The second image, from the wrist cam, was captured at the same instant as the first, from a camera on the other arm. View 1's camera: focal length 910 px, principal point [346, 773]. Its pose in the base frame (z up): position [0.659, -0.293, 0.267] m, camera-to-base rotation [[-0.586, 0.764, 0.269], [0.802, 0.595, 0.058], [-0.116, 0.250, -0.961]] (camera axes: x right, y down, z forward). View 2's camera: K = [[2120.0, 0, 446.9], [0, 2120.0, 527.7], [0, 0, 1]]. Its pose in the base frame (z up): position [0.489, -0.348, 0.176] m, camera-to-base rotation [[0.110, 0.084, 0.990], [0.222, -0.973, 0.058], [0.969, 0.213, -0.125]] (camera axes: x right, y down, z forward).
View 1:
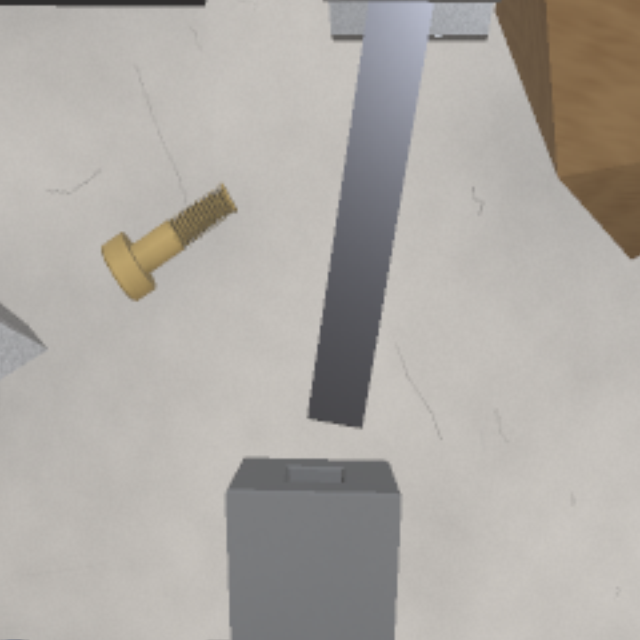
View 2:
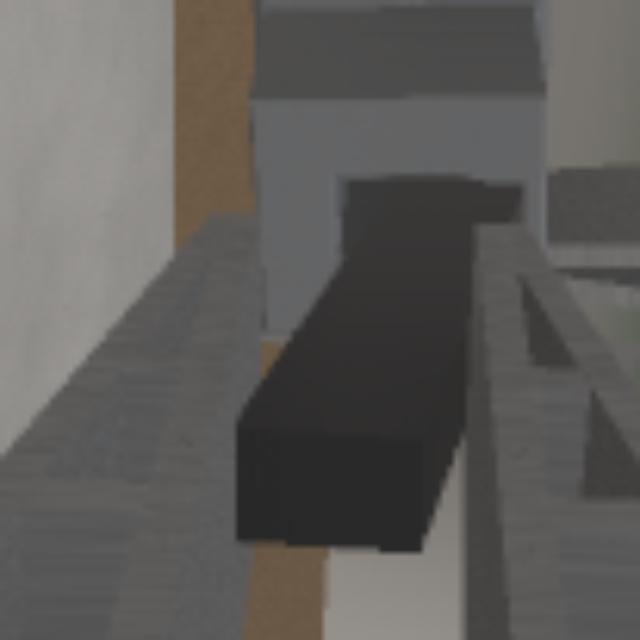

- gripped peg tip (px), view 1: [335, 423]
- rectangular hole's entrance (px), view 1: [315, 473]
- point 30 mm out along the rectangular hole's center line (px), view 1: [317, 201]
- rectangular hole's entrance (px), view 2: [400, 219]
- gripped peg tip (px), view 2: [461, 220]
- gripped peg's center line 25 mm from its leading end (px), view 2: [420, 301]
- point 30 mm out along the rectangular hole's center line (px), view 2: [396, 374]
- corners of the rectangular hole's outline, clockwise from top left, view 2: [335, 181], [463, 178], [465, 256], [338, 258]
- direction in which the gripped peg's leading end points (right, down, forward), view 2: [0.12, -0.36, 0.92]
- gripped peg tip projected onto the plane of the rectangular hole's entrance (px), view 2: [460, 190]
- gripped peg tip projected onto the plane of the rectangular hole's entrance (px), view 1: [334, 481]
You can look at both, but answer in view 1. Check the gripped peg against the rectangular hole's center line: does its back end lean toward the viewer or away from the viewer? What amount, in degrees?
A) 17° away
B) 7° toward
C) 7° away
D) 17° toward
C
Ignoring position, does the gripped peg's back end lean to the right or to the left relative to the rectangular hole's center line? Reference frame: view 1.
right
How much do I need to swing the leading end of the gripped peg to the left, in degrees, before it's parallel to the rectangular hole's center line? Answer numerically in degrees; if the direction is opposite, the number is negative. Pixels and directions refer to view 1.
-9
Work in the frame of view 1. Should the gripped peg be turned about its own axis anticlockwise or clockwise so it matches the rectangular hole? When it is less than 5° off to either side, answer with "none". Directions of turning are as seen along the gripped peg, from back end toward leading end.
none
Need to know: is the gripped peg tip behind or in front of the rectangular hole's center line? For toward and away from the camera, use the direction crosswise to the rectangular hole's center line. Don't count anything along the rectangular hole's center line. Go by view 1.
in front
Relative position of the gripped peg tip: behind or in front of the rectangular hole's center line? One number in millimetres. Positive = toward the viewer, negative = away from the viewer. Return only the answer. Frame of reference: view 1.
+5.1
